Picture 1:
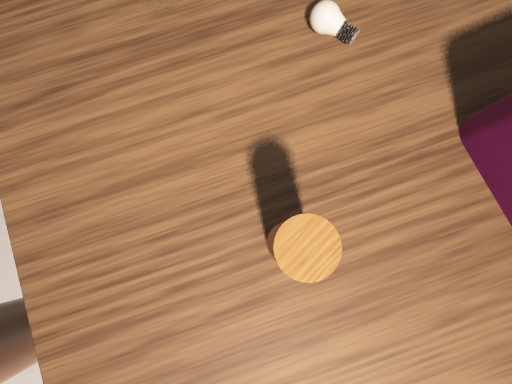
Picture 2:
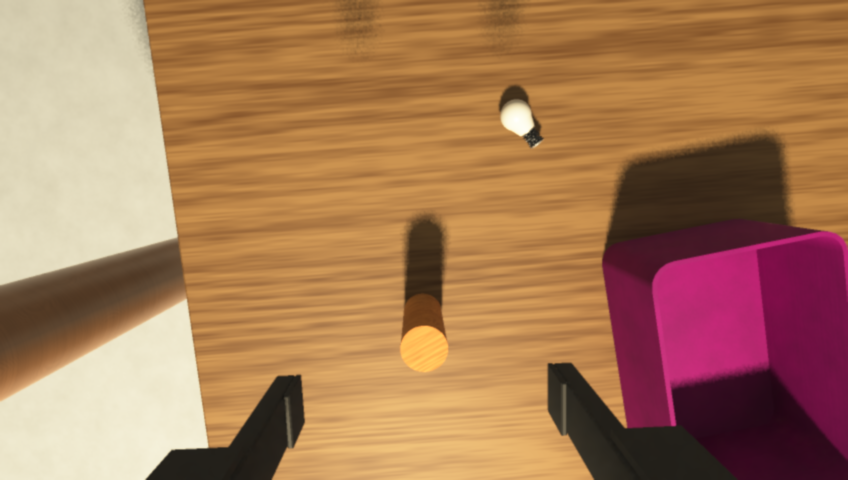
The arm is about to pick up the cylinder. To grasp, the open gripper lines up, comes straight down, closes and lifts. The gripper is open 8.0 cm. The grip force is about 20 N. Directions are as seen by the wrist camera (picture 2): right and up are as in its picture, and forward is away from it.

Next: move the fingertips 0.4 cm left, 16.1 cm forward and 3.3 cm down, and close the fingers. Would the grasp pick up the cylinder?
No
